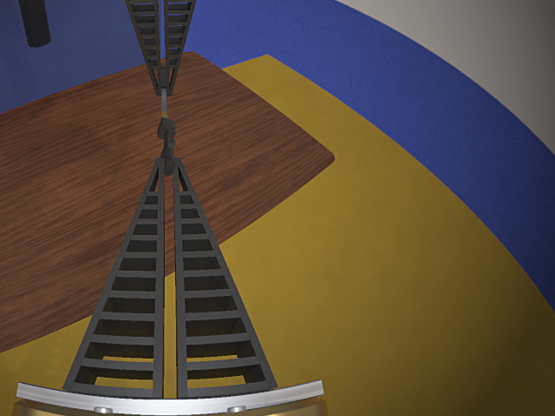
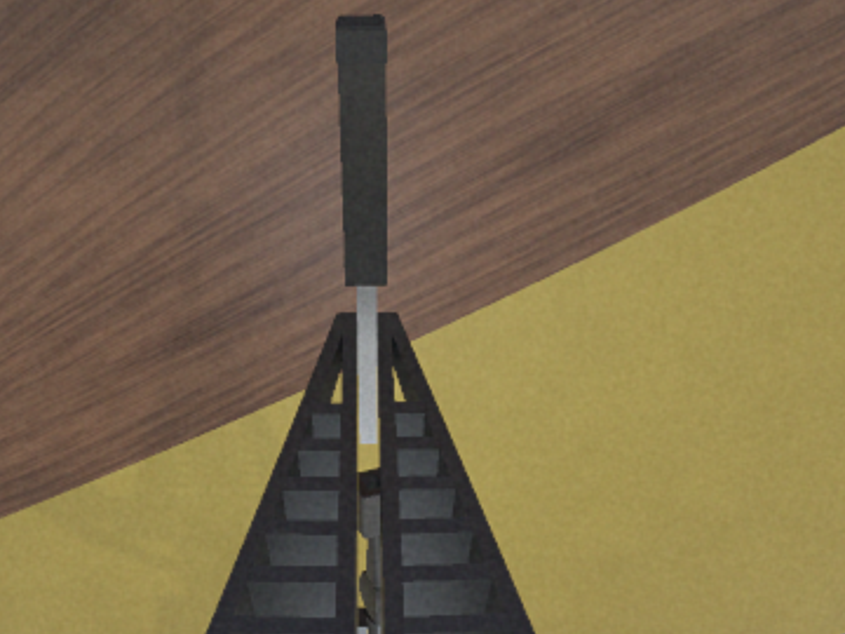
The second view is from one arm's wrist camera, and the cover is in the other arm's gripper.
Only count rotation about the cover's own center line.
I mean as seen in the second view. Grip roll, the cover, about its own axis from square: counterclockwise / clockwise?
counterclockwise
